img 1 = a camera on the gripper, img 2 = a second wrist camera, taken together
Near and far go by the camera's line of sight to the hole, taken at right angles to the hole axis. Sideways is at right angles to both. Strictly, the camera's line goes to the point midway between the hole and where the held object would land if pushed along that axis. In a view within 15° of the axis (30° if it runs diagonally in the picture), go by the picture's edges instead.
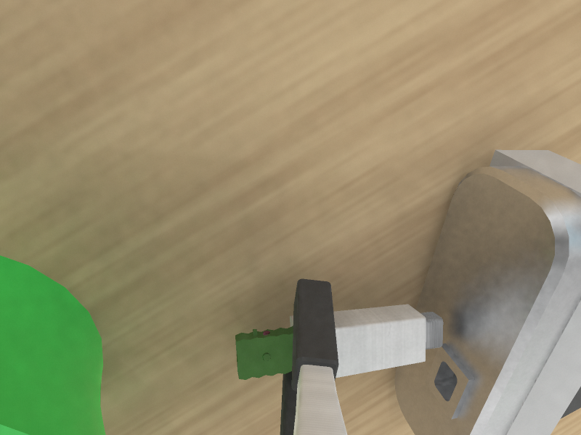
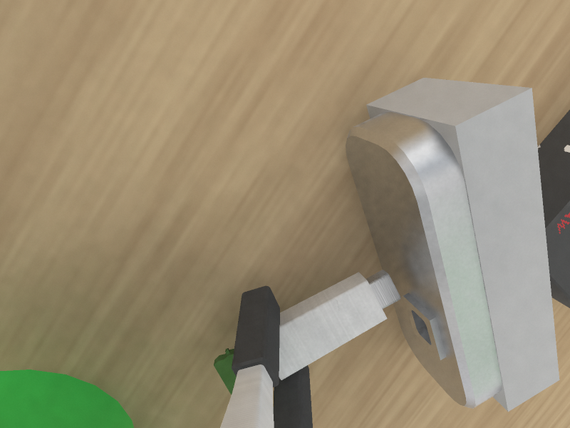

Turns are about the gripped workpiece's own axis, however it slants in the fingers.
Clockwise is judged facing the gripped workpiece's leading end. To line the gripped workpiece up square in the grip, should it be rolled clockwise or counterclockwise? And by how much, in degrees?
Counterclockwise, 19.6 deg

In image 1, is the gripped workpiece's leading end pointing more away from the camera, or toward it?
Away

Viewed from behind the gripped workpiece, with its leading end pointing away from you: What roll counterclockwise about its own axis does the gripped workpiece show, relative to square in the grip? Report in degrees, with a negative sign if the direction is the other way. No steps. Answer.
19.6

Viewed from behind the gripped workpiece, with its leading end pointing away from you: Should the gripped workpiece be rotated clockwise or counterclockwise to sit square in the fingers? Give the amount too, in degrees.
Clockwise, 19.6 deg
